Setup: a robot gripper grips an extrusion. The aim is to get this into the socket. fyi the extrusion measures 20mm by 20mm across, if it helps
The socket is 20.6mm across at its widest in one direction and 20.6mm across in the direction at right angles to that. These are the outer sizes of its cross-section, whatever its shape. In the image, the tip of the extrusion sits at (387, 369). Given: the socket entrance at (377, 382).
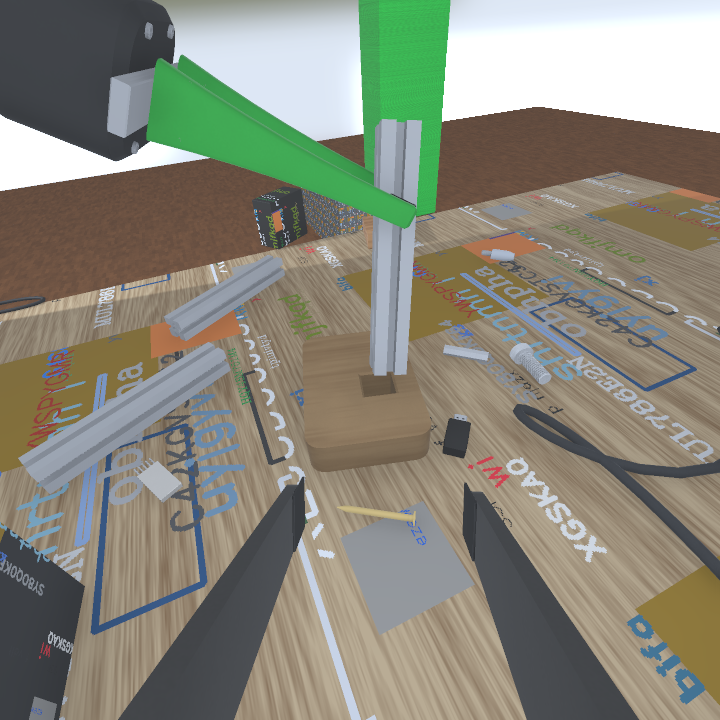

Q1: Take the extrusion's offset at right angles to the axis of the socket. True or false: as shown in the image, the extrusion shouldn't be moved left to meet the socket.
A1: False
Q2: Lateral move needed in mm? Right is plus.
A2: -6 mm
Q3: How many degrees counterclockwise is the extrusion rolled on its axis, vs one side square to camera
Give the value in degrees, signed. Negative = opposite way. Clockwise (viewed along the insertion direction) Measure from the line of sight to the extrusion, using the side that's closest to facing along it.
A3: 12
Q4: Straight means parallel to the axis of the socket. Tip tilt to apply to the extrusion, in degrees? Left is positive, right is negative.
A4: -3°
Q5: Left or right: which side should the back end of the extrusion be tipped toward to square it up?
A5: Left
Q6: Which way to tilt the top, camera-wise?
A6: Toward the camera.
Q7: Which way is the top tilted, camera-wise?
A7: Away from the camera.
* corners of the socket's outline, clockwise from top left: (360, 374), (390, 370), (396, 391), (364, 395)
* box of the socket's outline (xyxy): [360, 370, 396, 395]
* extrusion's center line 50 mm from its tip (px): (390, 290)
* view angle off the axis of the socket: 46°
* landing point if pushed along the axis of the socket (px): (387, 382)
